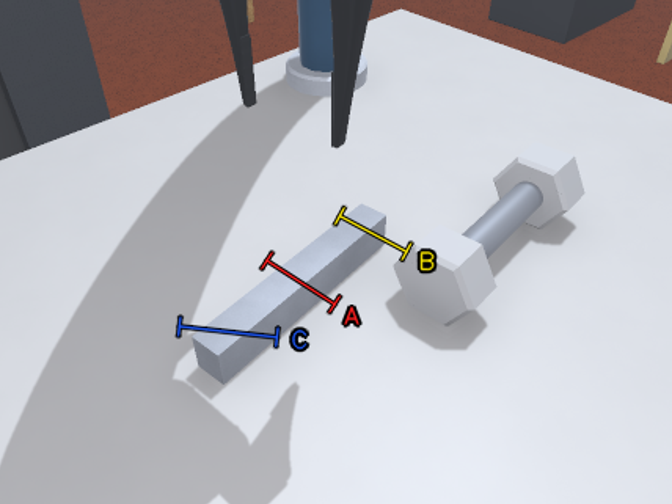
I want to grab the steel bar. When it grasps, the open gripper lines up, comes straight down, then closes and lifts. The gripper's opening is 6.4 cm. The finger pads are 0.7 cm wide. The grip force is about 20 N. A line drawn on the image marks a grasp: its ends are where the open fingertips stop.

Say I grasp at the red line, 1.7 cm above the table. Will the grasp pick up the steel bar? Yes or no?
Yes
